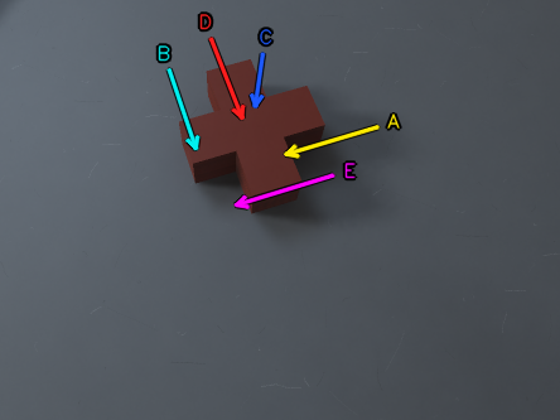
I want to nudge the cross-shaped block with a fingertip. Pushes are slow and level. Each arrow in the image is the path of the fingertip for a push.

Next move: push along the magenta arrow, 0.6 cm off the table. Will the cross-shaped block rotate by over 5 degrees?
Yes.
